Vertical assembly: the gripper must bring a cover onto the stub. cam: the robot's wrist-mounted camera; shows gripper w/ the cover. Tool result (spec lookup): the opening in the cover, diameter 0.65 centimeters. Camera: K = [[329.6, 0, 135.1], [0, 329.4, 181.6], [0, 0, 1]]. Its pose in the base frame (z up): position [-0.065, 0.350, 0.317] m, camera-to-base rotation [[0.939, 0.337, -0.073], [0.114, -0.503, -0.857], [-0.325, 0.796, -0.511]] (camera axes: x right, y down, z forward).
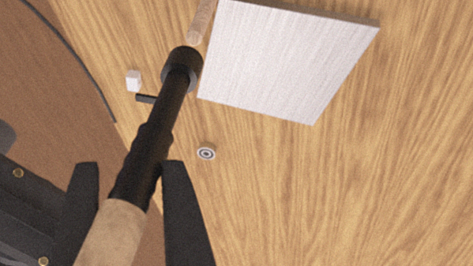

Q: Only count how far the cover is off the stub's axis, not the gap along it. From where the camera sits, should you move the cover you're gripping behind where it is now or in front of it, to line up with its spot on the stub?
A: In front
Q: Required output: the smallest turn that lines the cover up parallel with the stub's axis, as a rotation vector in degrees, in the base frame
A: [0, 0, 0]
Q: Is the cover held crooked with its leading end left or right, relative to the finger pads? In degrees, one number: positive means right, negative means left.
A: 20.7
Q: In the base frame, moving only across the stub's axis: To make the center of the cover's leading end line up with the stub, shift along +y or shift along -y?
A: +y
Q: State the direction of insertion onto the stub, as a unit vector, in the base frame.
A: [0.00, 0.00, -1.00]
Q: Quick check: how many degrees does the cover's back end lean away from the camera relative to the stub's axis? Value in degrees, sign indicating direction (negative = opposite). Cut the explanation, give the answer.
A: 0.0
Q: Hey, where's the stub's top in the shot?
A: (192, 40)
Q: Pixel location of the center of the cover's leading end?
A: (185, 61)
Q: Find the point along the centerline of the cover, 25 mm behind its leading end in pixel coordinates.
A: (165, 111)
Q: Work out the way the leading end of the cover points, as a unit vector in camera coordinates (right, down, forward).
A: [0.33, -0.80, 0.51]
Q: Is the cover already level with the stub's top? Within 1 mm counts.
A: No
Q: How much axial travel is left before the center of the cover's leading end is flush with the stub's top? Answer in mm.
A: 9.6 mm
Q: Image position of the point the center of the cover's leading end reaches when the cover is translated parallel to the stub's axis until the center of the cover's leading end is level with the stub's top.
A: (192, 45)
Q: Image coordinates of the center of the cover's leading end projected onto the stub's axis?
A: (186, 56)
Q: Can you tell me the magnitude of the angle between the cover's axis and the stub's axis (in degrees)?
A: 0.0
